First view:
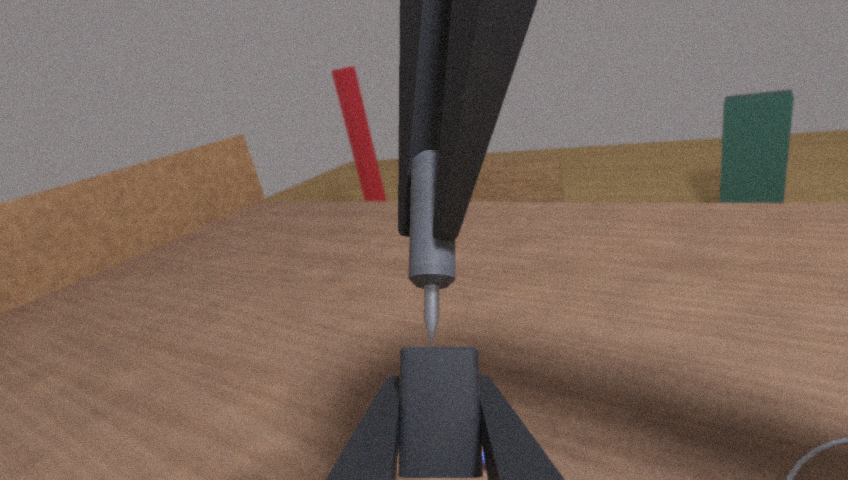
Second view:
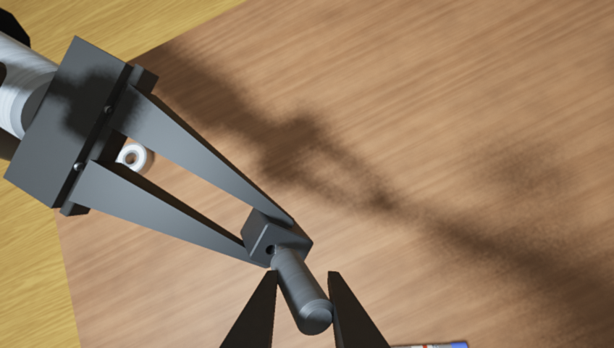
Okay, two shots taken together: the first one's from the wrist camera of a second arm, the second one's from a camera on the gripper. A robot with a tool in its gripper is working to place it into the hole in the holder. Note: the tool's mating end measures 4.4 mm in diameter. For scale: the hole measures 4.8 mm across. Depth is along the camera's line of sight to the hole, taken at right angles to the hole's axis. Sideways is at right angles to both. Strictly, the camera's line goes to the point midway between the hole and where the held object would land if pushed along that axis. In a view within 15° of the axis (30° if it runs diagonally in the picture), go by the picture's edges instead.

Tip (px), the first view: (431, 342)
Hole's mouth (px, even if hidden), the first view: (445, 349)
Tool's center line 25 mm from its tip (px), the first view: (432, 253)
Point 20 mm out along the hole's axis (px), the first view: (444, 277)
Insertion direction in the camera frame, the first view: [0.00, 0.95, -0.30]
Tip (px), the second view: (275, 244)
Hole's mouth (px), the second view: (271, 250)
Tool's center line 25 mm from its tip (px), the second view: (290, 271)
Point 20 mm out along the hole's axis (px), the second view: (282, 270)
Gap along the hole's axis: 1.8 mm
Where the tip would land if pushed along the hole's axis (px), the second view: (274, 243)
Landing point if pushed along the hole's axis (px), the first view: (431, 349)

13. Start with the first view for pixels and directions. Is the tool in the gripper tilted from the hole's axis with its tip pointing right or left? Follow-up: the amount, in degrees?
1° left

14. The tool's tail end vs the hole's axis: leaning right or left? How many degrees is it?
1° right
